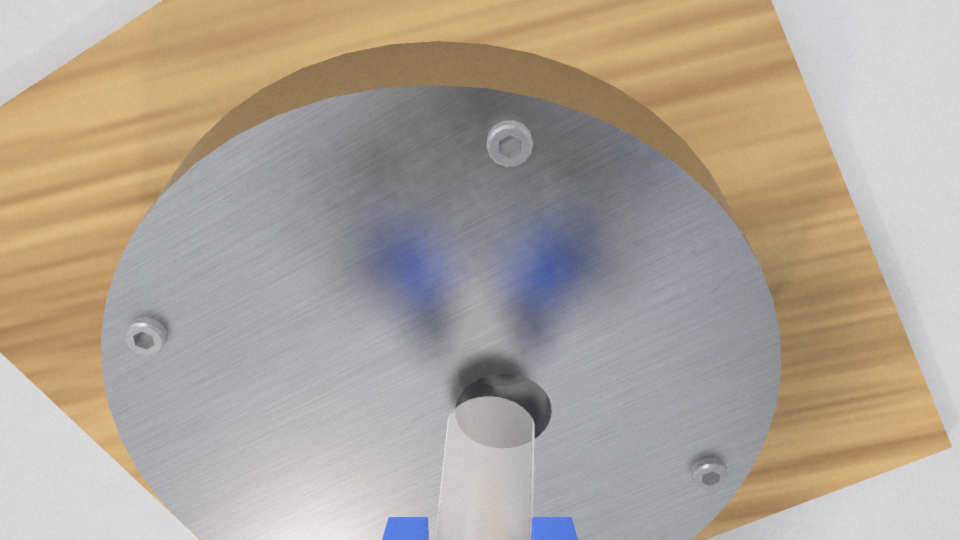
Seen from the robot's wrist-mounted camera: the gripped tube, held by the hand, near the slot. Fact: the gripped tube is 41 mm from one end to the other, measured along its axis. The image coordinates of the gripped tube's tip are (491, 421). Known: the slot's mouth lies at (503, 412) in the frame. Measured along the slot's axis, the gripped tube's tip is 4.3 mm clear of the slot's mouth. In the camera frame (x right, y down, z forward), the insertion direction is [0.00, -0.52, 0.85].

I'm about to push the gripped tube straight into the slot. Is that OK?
Not yet. Tilt the gripped tube's tail end 4° right and 11° toward the camera, pivoting on its tip. Move the gripped tube 2.3 mm right and 1.5 mm away from the camera. Then slide it straight in.
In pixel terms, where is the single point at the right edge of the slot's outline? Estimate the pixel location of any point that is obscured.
(551, 410)
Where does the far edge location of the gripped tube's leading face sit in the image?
(492, 444)
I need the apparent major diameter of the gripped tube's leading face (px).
78
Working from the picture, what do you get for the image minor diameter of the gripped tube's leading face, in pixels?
48
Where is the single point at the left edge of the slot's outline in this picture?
(455, 413)
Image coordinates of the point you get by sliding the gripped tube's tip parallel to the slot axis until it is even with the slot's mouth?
(490, 406)
